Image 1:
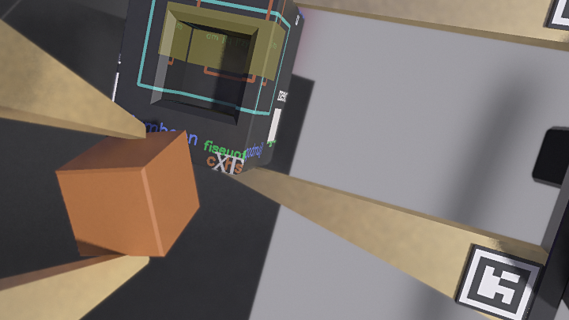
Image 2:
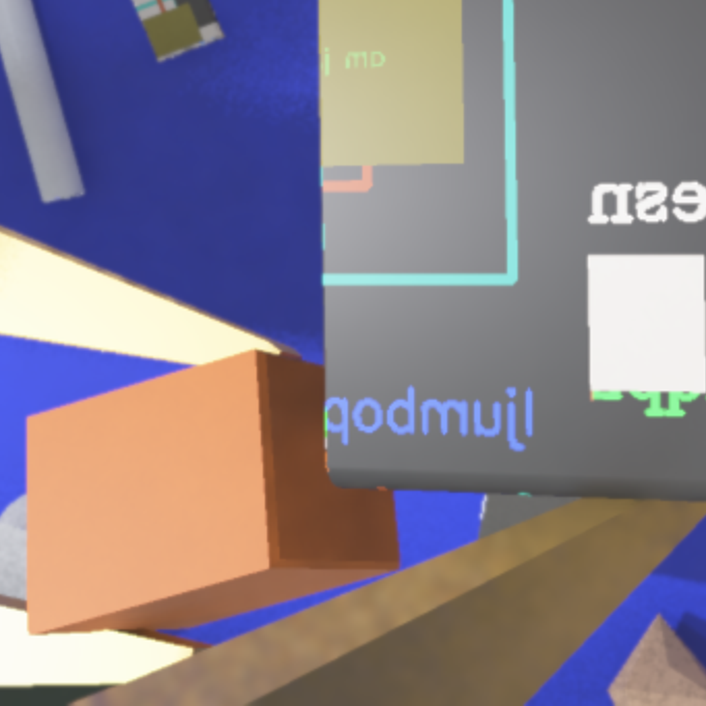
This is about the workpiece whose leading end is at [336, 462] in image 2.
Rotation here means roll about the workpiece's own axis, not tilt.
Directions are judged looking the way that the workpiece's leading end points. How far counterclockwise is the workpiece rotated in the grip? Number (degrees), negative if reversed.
0
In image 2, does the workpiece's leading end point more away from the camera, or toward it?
Toward
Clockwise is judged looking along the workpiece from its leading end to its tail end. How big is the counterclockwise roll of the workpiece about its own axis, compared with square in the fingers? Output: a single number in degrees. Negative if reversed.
0
